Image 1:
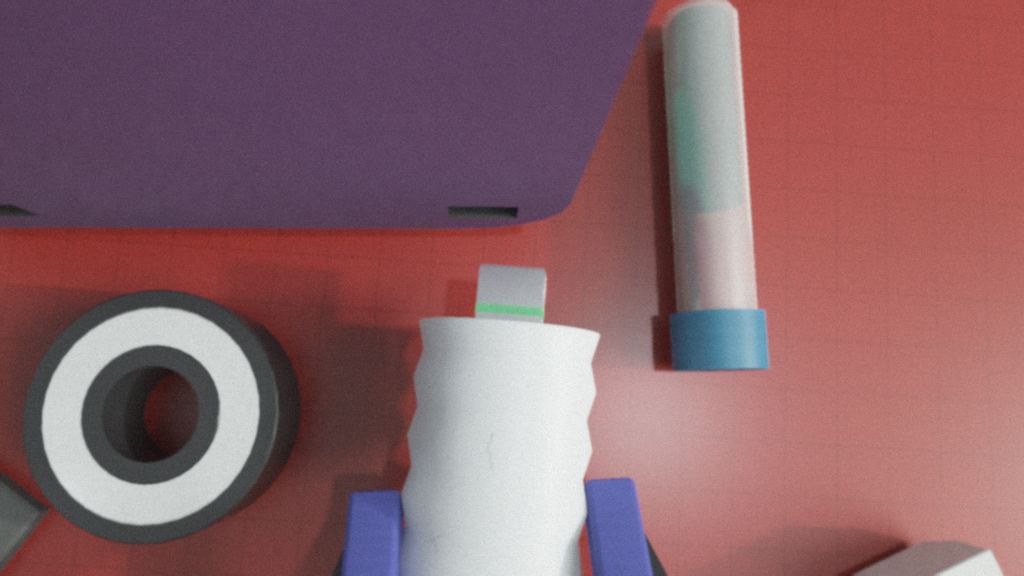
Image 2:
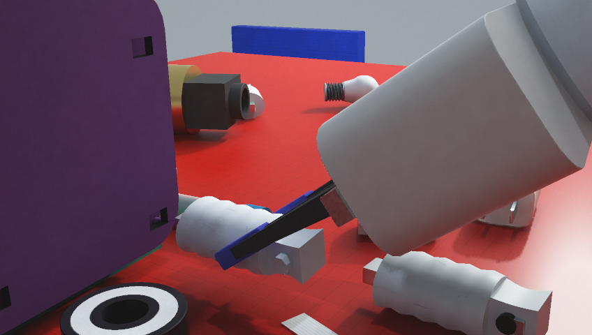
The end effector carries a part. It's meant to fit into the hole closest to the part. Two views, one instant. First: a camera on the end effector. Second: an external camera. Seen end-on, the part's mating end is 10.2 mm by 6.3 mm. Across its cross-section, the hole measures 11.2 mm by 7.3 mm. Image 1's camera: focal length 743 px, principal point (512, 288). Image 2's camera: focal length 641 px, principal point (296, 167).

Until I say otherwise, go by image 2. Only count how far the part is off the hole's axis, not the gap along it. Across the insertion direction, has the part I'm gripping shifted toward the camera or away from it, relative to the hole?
It has shifted away from the camera.
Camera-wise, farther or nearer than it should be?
Farther
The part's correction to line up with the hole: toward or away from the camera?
Toward
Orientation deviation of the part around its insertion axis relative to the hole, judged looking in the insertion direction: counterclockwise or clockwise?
counterclockwise
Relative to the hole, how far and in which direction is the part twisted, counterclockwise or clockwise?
It's twisted 6° counterclockwise.
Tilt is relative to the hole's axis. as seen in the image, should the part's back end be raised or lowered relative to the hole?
it should be raised.
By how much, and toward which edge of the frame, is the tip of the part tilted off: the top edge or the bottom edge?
3° toward the top edge
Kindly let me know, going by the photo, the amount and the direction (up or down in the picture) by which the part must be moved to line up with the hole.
Down, 2.3 mm
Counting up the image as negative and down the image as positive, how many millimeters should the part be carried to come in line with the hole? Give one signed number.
+2.3 mm
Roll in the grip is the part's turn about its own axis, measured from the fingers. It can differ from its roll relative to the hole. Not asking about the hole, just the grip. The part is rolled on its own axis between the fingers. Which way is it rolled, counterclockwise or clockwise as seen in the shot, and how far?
Counterclockwise, 6°
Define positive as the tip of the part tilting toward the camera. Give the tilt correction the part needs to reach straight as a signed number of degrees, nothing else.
4
